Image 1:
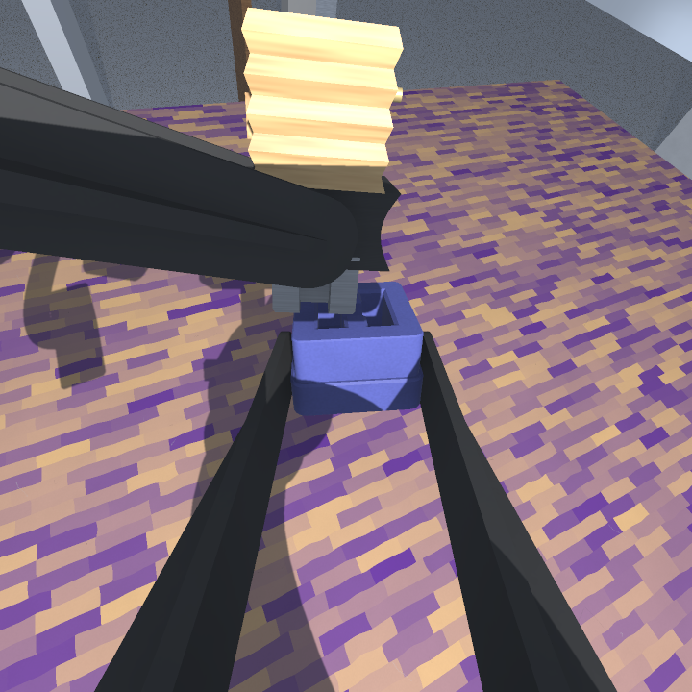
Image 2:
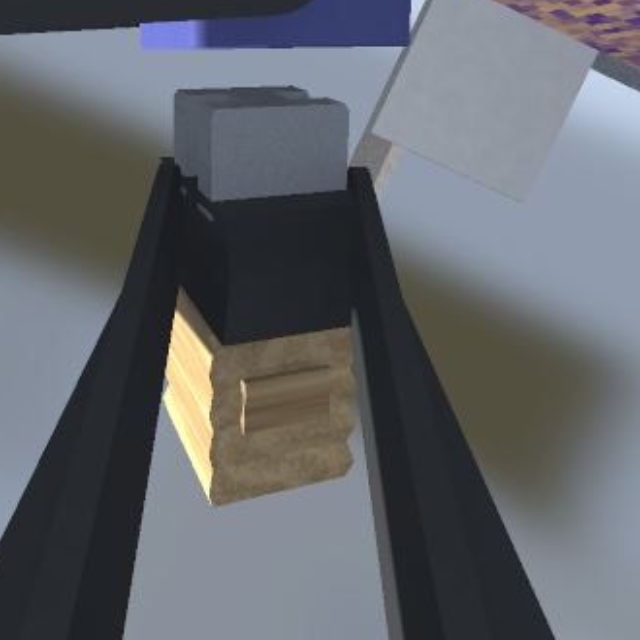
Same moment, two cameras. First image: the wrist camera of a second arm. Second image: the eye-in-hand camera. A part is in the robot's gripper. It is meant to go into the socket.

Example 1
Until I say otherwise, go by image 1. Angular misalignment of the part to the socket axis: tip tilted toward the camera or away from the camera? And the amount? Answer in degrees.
0°
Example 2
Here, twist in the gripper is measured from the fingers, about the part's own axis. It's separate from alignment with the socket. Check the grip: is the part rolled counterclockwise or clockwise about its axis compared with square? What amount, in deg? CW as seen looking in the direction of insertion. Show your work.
Across its tip, its midline runs from (277, 294) to (349, 297)
Square in the fingers, that would run from (279, 300) to (345, 291)
So it's rolled about 21° clockwise
Final answer: 21° clockwise
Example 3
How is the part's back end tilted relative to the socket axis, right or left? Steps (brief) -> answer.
Tip at (314, 296)
50 mm back along its center line: (321, 90)
If it were straight, that would be at (301, 89)
The difference has a component of 19.5 px right
At about 4.6 px/mm, that's 19.5 / 4.6 = 4.2 mm
Its back end leans asin(4.2 / 50) = 5° that way, so its tip points left
Final answer: right
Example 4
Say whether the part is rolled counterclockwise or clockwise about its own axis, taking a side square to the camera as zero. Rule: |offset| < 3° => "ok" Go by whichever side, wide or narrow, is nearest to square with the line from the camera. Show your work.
Across its tip, its midline runs from (277, 294) to (349, 297)
Square to the camera, that would run from (278, 294) to (349, 297)
So it's rolled about 1° counterclockwise
Final answer: ok
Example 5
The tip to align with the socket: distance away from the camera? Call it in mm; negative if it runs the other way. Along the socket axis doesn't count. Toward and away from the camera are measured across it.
+6.7
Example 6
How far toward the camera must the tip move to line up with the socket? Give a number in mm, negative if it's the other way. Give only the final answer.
-6.7
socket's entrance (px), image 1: (353, 307)
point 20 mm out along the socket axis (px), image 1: (353, 245)
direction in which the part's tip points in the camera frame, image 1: [-0.09, 0.85, 0.52]
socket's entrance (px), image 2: (266, 47)
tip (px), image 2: (257, 96)
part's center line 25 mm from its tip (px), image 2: (255, 247)
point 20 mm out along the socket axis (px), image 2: (268, 162)
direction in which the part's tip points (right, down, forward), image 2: [0.02, -0.98, -0.21]
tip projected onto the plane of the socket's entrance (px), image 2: (256, 48)
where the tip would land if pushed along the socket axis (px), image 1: (315, 318)
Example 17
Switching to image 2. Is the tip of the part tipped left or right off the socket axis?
right
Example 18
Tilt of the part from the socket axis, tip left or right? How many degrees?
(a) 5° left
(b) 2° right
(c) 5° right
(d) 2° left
b
